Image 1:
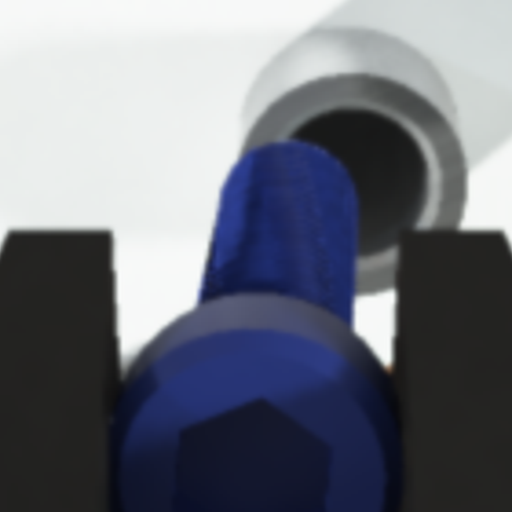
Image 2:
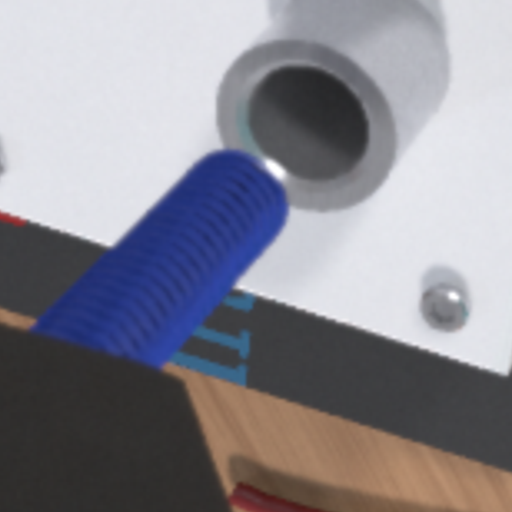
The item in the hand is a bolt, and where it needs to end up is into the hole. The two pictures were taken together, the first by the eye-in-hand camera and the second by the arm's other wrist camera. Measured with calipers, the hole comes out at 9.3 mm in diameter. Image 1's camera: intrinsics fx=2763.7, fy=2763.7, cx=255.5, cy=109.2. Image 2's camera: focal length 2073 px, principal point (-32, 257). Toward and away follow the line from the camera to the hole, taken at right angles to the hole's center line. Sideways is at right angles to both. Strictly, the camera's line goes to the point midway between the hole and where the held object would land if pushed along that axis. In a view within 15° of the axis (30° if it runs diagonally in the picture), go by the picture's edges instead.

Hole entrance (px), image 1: (351, 186)
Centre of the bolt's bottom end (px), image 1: (288, 206)
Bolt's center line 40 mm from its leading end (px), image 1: (257, 442)
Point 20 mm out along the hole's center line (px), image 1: (356, 295)
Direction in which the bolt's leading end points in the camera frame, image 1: [0.04, -0.21, 0.98]
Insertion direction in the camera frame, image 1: [0.02, -0.25, 0.97]
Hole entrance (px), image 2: (304, 127)
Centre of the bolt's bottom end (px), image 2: (239, 196)
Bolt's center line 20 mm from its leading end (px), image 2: (103, 341)
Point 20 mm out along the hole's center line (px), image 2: (189, 265)
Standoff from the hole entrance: 6.2 mm
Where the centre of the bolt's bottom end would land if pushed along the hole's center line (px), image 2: (273, 156)
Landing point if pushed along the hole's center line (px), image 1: (289, 176)

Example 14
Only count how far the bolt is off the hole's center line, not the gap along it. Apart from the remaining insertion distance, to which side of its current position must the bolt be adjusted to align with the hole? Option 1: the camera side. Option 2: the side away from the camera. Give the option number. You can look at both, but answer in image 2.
1

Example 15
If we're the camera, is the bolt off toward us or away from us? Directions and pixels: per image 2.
away from us

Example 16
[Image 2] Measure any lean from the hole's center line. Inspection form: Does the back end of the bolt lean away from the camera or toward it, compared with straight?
The back end leans 1.6° away from the camera.

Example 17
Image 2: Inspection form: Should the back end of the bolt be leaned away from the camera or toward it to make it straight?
The back end should be leaned 1.6° toward the camera.

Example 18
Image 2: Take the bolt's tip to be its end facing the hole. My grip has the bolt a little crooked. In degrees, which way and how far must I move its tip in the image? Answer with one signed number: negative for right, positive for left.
2.1°

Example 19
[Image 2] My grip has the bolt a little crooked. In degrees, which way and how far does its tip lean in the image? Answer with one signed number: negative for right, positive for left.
-2.1°

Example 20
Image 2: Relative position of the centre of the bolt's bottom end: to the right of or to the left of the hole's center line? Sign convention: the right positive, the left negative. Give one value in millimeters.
-0.4
